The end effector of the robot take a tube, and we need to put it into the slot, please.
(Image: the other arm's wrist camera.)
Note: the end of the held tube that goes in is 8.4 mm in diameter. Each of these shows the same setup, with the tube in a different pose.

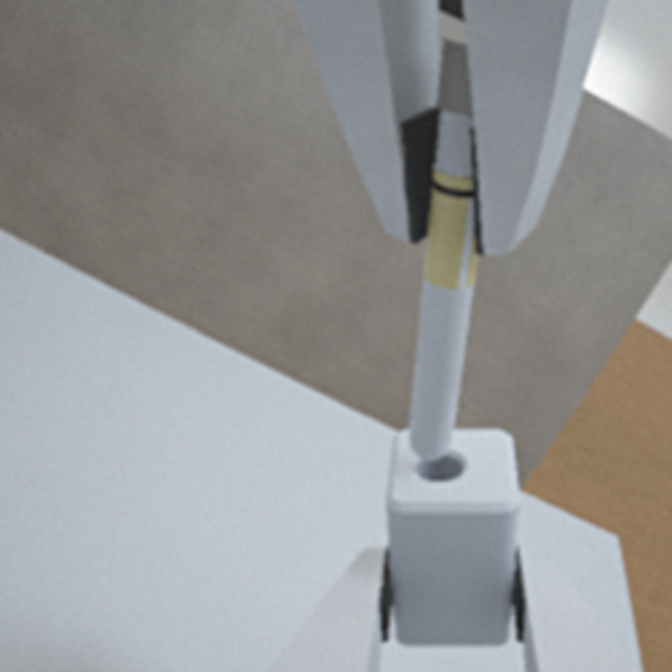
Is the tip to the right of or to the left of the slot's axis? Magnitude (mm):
2 mm left

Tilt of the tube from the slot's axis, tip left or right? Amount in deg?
6° left

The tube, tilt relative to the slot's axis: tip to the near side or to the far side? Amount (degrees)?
5° to the far side

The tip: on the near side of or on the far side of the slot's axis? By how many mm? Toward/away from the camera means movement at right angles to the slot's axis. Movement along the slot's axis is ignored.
0 mm
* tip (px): (428,454)
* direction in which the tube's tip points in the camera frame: [-0.11, 0.81, 0.57]
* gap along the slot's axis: 3 mm

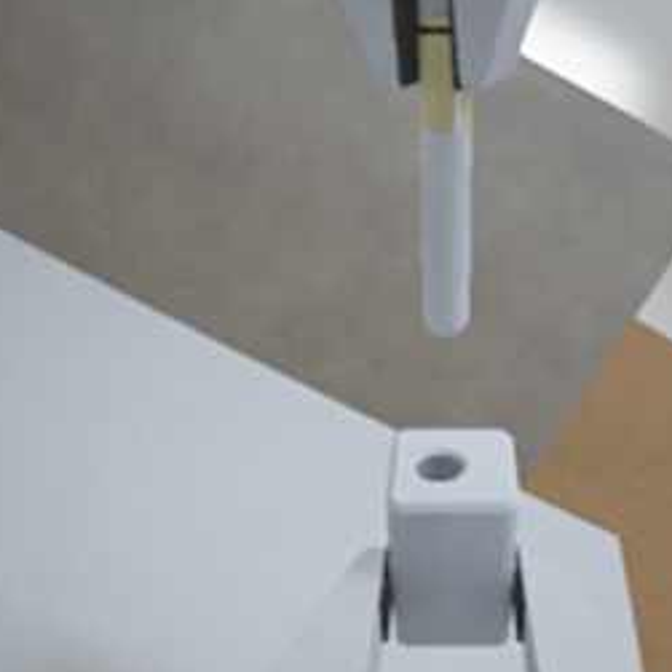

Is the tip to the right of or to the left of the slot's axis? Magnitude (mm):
1 mm right

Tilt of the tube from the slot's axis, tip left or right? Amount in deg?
0°

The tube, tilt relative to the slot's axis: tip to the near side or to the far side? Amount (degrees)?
1° to the far side

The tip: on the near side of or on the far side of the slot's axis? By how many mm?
5 mm to the far side
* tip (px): (445,333)
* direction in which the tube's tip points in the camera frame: [0.00, 0.85, 0.52]
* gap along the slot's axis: 26 mm

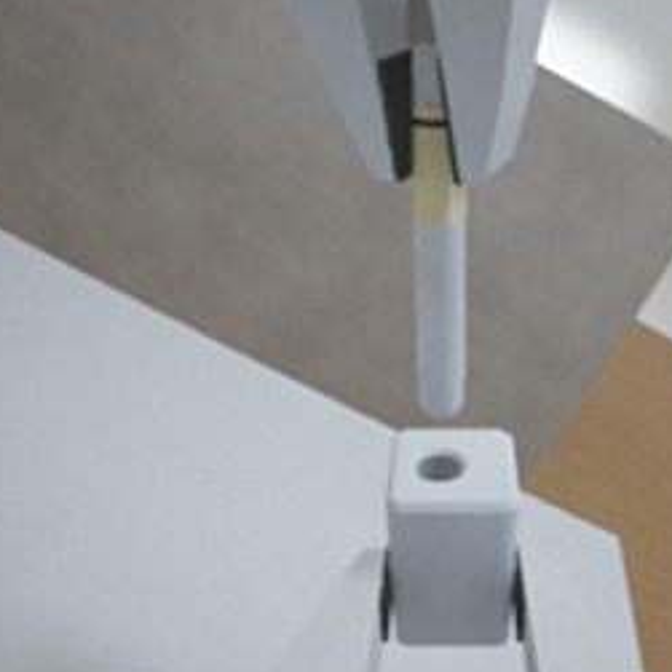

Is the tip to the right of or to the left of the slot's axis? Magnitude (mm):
1 mm right

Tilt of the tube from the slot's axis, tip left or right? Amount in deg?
0°

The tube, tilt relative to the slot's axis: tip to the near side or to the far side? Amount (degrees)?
0°

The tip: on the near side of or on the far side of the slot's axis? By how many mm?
0 mm
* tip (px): (441,414)
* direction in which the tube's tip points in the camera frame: [0.00, 0.87, 0.50]
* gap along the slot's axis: 12 mm
